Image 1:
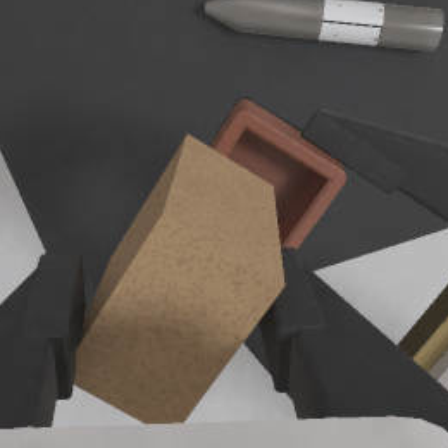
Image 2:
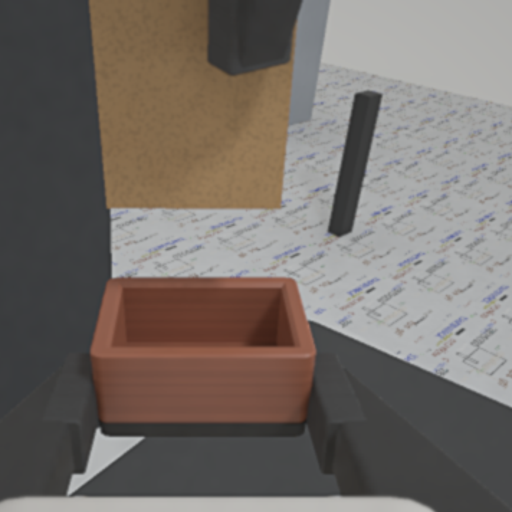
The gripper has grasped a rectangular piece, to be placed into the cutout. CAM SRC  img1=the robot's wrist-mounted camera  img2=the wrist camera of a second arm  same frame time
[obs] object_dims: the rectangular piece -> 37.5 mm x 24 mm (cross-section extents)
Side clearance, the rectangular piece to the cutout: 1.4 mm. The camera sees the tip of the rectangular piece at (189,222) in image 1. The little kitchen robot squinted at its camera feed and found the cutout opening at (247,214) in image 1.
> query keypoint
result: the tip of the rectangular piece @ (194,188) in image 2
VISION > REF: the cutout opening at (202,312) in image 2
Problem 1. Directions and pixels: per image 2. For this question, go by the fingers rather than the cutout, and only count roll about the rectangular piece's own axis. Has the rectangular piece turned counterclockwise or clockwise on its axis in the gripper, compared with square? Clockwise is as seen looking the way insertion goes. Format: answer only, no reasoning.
Clockwise
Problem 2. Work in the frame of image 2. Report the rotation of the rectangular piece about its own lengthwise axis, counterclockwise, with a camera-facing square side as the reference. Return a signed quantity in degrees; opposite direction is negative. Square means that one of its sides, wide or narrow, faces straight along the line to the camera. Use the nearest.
0
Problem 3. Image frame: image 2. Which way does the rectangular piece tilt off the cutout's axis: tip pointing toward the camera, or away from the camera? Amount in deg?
1° away
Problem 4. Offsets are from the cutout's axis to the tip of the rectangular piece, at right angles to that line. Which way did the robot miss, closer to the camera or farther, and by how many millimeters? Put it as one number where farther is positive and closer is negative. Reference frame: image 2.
+15.1 mm
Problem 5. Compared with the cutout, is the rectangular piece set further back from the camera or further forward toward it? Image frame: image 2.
Further back
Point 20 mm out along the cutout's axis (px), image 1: (246,241)
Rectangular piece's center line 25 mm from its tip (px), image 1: (181,262)
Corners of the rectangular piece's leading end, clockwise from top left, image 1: (187,133), (273,186), (192,304), (111,257)
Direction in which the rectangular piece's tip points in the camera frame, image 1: [0.08, -0.37, 0.93]
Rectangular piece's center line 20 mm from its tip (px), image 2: (194,97)
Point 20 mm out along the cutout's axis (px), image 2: (203,233)
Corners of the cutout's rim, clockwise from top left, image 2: (122,284), (281,284), (296,344), (110,344)
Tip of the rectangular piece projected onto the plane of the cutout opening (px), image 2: (194,280)
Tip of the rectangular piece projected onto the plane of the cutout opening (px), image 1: (197,192)
